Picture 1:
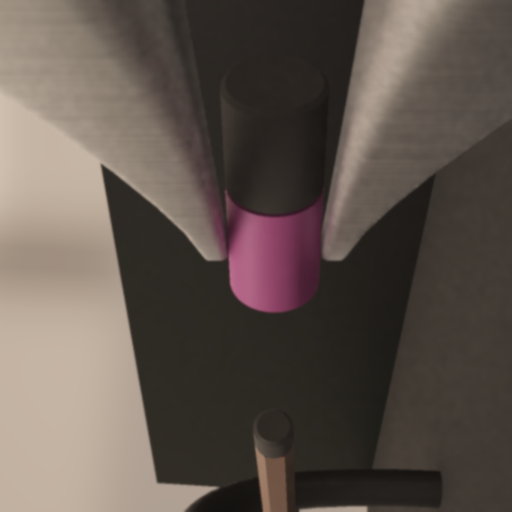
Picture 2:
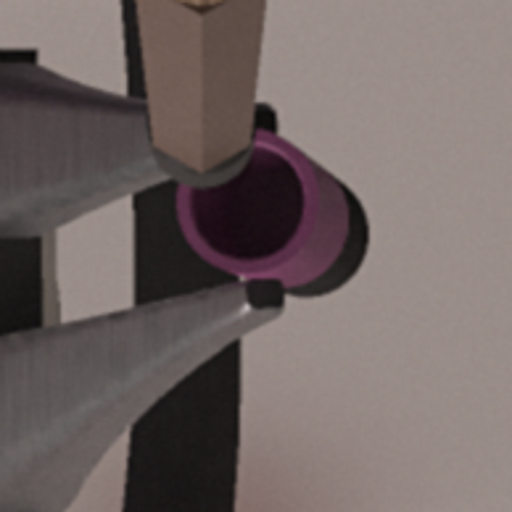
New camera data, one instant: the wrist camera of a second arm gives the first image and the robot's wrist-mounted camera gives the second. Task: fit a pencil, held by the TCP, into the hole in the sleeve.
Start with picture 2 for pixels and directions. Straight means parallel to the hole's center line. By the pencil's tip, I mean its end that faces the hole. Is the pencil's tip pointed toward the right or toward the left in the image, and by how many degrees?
Toward the left, 12°

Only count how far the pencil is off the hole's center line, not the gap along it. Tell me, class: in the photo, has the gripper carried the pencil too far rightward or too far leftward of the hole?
It has carried it too far rightward.

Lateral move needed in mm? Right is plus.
-7 mm

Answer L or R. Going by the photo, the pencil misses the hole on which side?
R

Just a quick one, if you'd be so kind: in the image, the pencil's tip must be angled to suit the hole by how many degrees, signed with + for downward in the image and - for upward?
-2°
